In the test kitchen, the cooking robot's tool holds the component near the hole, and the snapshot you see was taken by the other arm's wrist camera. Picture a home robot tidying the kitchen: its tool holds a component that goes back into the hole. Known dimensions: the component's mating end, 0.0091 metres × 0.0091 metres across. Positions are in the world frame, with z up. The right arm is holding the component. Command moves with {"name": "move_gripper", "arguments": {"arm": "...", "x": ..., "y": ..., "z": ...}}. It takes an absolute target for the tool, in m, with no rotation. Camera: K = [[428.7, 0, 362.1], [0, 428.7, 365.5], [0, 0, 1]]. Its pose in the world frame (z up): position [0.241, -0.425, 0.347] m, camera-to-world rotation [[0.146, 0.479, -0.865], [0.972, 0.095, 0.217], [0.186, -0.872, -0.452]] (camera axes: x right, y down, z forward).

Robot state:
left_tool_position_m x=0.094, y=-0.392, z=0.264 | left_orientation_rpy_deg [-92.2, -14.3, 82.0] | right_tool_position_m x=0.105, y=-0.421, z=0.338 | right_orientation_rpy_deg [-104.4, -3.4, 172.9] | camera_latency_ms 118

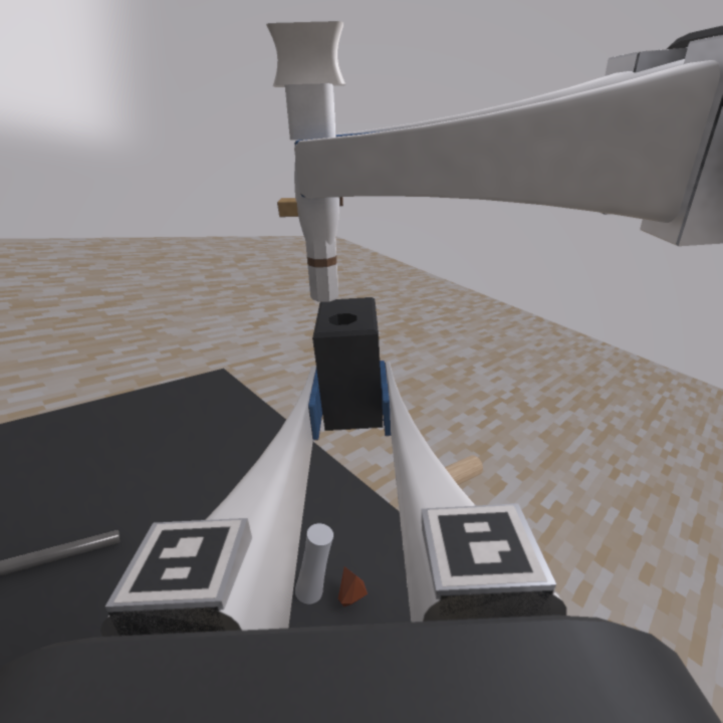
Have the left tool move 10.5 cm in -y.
{"name": "move_gripper", "arguments": {"arm": "left", "x": 0.094, "y": -0.497, "z": 0.264}}
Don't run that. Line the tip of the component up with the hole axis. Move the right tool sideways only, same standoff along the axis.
{"name": "move_gripper", "arguments": {"arm": "right", "x": 0.098, "y": -0.415, "z": 0.339}}
